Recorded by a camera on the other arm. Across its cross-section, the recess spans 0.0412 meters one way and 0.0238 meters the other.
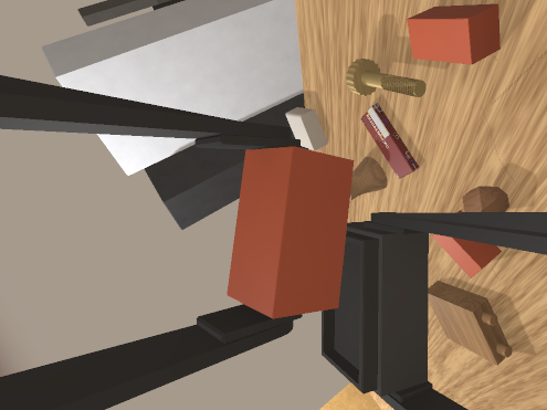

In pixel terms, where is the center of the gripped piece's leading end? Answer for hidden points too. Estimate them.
[320, 228]

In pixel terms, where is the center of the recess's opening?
[340, 303]

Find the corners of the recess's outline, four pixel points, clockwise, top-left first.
[324, 234], [360, 245], [358, 384], [323, 352]

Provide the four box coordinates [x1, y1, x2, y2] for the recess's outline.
[323, 234, 360, 384]

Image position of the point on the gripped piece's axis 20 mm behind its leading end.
[257, 225]

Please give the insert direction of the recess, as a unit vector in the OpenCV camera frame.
[0.87, 0.02, 0.49]

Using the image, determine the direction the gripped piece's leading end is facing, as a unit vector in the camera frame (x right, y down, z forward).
[0.70, 0.14, 0.70]

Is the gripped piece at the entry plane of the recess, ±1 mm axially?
No

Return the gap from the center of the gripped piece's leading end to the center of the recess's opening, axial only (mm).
14.7 mm

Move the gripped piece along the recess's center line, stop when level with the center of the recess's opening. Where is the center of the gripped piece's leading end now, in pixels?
[366, 225]

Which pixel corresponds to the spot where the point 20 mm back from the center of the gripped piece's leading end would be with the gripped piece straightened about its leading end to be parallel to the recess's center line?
[247, 232]

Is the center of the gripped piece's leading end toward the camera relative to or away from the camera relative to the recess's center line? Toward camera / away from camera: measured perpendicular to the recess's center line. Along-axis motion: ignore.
Toward

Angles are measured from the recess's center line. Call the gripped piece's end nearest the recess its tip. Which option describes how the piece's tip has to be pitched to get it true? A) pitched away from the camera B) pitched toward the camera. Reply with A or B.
B

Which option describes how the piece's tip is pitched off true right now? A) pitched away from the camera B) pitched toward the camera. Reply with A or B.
A

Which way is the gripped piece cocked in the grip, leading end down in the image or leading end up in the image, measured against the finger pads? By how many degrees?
Down, 8°

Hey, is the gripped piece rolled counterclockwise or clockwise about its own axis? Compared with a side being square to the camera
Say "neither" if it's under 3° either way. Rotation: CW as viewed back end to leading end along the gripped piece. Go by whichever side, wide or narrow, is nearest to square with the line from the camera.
Clockwise

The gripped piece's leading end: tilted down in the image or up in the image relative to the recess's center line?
Down

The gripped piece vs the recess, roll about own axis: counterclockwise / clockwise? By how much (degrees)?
0°

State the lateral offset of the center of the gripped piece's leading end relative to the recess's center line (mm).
30.9 mm

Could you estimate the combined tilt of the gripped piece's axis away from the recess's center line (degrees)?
17°
